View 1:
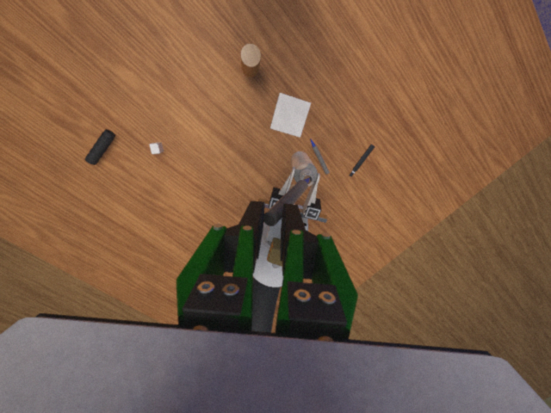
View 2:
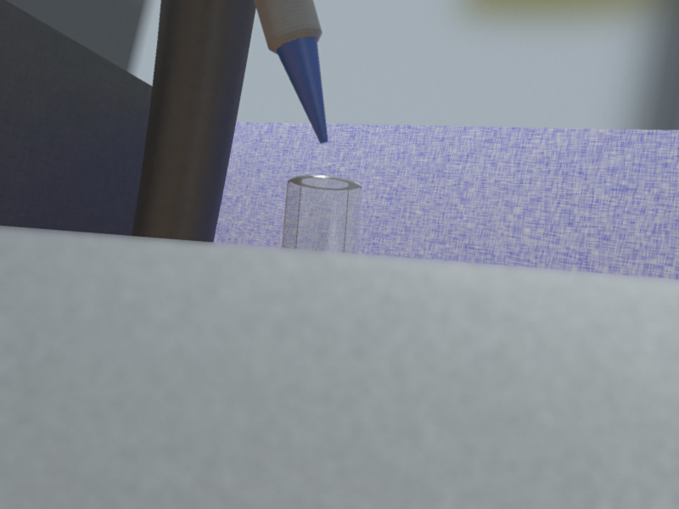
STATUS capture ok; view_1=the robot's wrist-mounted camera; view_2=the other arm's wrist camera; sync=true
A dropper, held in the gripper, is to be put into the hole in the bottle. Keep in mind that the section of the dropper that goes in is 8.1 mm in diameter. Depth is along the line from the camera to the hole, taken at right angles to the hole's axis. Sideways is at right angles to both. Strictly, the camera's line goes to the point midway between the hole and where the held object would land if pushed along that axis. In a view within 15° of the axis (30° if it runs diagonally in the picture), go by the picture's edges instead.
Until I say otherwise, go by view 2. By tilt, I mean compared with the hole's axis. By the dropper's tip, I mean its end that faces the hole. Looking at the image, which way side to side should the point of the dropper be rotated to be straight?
Left
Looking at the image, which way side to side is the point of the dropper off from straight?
Right
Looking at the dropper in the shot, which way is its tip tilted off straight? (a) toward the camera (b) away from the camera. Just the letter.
b
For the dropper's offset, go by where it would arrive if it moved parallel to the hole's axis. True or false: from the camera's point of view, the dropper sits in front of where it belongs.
False
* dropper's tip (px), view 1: (308, 178)
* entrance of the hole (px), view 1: (307, 179)
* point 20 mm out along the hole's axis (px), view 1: (309, 185)
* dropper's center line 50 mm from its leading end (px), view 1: (290, 197)
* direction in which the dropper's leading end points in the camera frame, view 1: [0.42, -0.41, 0.81]
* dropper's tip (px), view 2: (324, 142)
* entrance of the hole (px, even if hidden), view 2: (325, 183)
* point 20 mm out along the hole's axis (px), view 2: (333, 80)
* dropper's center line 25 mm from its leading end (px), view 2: (287, 12)
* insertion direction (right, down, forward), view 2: [-0.08, 1.00, -0.03]
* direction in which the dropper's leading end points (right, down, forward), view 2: [0.28, 0.95, 0.17]
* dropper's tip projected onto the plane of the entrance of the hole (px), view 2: (320, 186)
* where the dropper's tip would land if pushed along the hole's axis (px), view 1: (307, 176)
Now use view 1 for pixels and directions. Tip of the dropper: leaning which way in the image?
Right
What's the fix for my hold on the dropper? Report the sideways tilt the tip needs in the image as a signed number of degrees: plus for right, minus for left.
-23°
